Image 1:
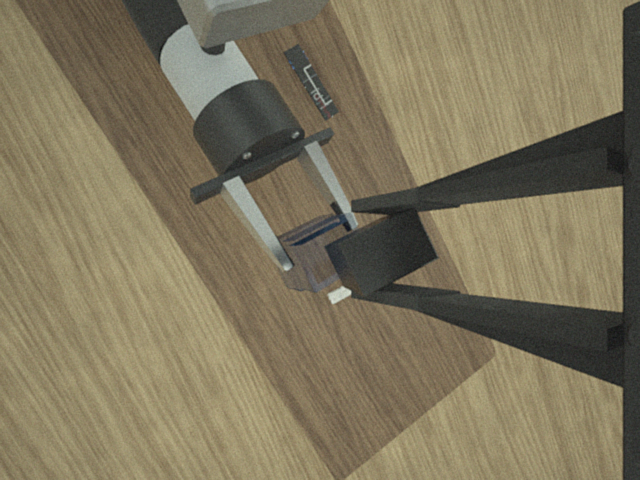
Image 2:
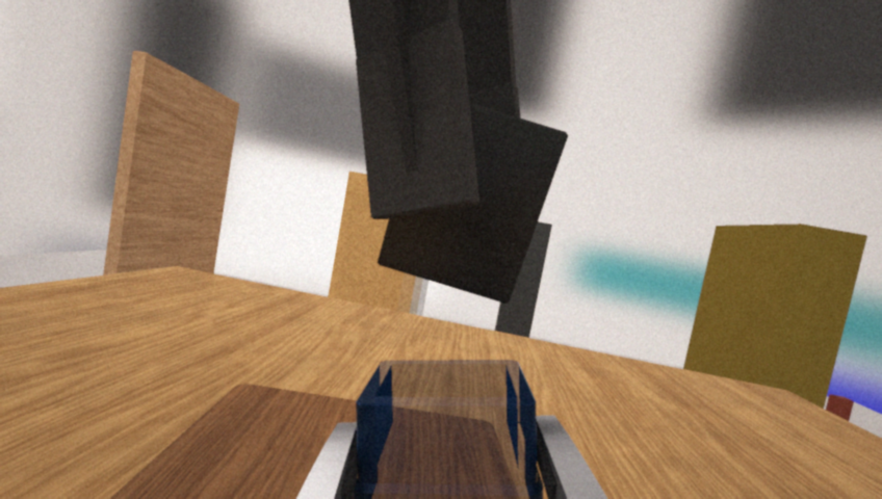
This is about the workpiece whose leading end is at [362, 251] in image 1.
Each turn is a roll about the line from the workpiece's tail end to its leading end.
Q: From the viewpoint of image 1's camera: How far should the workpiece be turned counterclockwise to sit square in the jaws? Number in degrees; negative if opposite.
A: -26

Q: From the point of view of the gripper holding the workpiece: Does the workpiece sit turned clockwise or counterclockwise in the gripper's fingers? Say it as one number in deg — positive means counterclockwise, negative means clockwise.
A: 26

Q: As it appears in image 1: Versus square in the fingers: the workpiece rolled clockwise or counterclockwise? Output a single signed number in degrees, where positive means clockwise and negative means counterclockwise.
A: -26
